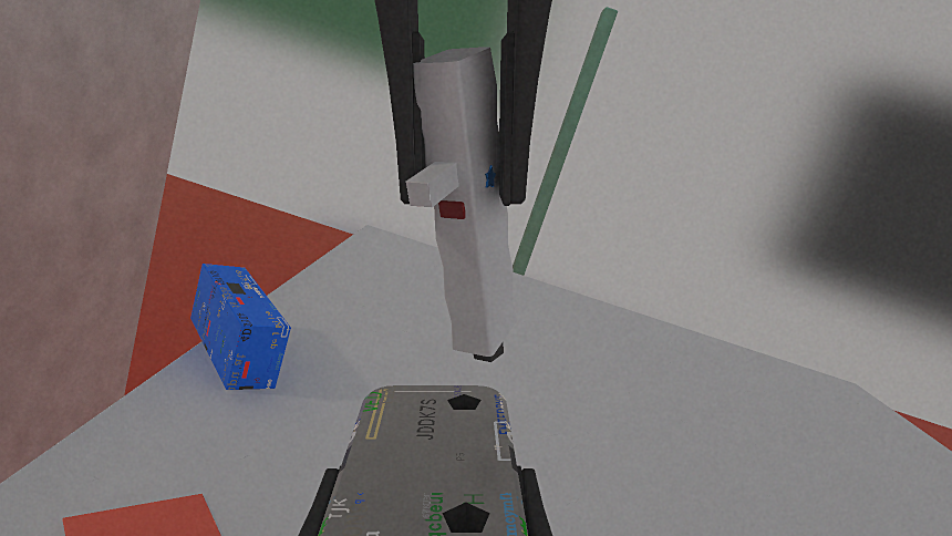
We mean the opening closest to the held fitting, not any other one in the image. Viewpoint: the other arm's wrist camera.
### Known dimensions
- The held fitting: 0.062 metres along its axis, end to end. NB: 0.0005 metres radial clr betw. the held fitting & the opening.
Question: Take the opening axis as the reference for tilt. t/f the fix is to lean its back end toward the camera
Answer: false
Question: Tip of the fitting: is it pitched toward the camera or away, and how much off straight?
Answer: Away, 13°
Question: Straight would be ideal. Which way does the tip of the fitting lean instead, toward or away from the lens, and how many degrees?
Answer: Away from the lens, 13°
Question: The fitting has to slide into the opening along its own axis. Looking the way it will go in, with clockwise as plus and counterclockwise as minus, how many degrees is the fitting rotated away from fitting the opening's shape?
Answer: +27°
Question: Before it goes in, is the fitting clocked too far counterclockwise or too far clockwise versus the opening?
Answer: clockwise
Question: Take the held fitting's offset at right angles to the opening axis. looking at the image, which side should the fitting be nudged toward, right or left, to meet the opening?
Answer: left
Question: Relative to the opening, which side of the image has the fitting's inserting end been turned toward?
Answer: Right
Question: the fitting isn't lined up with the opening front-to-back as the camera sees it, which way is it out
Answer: forward, toward the camera
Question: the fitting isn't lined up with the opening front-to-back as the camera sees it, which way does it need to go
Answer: back, away from the camera
